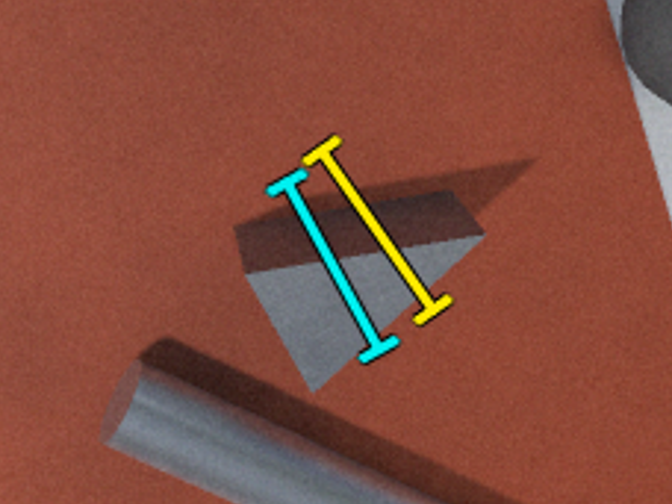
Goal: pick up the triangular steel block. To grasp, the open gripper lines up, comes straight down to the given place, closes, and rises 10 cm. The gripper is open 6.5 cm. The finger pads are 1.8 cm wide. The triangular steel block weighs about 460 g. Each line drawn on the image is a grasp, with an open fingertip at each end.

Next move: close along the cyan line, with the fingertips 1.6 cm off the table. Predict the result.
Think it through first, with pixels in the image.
Open fingertips: [287, 182] and [378, 349]
Way in: clear.
The fingers overlap it by 2.3 cm from their tips.
Width at the pads: 3.5 cm
Once gripped, the pads press on it about 20° from head-on.
Weight: about 460 g
Center of mass: [335, 275], 0.1 cm horizontally from the middle of where it's gripped
The pads can hold that.
Answer: It's held firmly, and lifts cleanly.
